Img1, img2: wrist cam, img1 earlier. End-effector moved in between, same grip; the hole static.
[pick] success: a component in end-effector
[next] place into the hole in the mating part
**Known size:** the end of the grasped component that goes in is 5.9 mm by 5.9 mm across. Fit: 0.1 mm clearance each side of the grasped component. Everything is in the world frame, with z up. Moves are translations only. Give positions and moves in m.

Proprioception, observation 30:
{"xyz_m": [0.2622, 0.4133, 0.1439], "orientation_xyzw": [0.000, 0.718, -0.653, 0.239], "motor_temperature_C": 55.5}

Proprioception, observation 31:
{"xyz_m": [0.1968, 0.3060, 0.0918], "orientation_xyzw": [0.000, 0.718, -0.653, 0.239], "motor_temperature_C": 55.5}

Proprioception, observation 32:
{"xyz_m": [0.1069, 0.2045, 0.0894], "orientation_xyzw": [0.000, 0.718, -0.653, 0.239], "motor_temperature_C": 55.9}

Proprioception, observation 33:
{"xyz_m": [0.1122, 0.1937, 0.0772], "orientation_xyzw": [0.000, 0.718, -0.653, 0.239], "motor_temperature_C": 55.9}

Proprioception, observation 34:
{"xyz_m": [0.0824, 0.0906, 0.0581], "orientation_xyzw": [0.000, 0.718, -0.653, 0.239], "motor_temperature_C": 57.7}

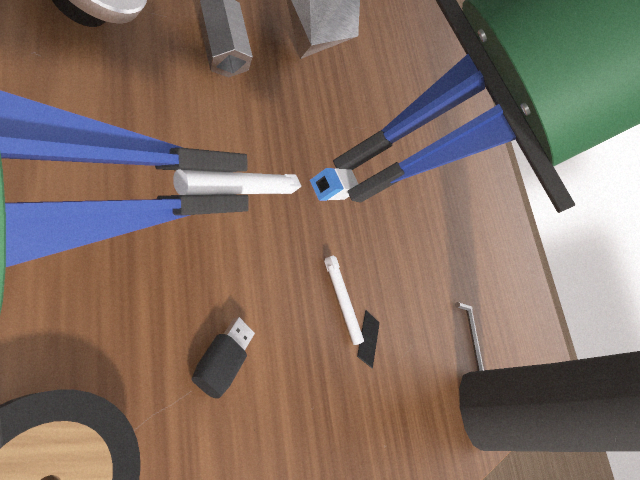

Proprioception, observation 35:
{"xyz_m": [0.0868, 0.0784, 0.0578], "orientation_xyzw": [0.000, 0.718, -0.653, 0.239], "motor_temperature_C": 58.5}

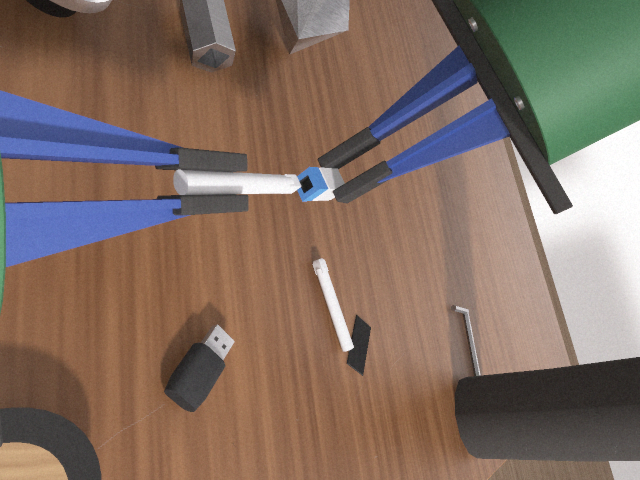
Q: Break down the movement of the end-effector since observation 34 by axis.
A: [0.0044, -0.0122, -0.0003]
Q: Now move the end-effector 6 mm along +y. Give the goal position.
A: [0.0868, 0.0844, 0.0578]
